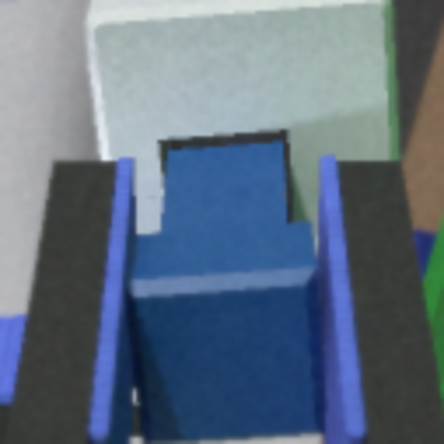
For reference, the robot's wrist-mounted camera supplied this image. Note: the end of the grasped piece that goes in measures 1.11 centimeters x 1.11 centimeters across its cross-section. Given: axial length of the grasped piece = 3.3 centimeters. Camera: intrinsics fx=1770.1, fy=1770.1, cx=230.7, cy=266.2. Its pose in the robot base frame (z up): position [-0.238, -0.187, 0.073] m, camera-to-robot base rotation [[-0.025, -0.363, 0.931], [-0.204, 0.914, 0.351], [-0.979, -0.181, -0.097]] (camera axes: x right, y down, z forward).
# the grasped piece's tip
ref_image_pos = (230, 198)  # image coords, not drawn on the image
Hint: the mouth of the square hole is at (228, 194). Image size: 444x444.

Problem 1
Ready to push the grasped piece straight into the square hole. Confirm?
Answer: Yes. It's lined up and straight, so guide it straight in.
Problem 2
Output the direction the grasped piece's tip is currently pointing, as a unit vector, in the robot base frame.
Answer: [1.00, -0.09, -0.01]
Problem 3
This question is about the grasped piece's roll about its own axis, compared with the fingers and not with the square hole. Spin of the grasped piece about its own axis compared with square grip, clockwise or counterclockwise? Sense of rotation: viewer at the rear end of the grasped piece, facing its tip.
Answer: counterclockwise
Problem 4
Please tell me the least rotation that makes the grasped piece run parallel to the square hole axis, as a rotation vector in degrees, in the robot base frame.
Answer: [0, 0, 0]
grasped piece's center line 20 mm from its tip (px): (228, 291)
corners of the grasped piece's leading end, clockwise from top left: (168, 150), (282, 141), (290, 245), (179, 253)
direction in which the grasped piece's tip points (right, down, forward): [0.01, -0.44, 0.90]
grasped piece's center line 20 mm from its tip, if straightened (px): (228, 292)
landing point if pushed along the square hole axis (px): (230, 195)
